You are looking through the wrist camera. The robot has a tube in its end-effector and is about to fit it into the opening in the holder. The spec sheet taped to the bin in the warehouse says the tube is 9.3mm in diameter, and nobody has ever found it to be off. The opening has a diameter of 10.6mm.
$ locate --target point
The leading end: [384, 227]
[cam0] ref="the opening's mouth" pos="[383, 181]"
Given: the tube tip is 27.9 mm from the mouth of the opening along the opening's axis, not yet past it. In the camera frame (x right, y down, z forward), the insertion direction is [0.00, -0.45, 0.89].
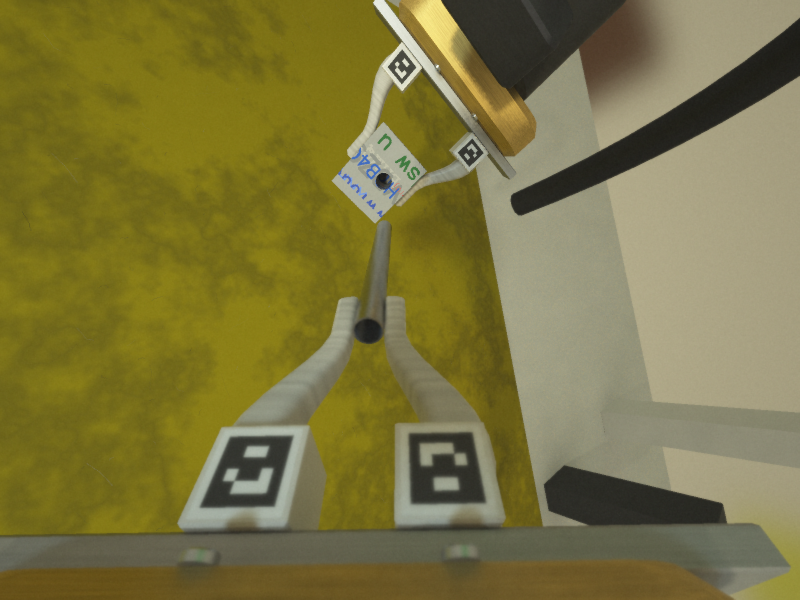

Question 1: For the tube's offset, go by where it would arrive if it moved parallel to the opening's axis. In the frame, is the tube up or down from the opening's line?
It's down from the line in the frame.

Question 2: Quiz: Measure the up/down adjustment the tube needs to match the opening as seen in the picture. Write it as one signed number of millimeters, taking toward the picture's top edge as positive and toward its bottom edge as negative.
+23.8 mm

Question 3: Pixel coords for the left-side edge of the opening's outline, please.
[375, 181]

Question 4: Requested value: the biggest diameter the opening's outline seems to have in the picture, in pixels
17 px

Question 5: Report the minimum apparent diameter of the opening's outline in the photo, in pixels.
16 px

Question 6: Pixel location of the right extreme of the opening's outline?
[391, 181]

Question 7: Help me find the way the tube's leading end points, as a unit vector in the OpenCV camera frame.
[0.00, -0.45, 0.89]

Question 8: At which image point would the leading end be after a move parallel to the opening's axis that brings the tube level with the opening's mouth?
[386, 217]

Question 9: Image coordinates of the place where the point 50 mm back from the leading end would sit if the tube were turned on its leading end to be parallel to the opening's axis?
[380, 254]

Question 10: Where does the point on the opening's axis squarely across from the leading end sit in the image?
[381, 187]

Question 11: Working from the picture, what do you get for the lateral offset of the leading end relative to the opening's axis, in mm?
23.8 mm
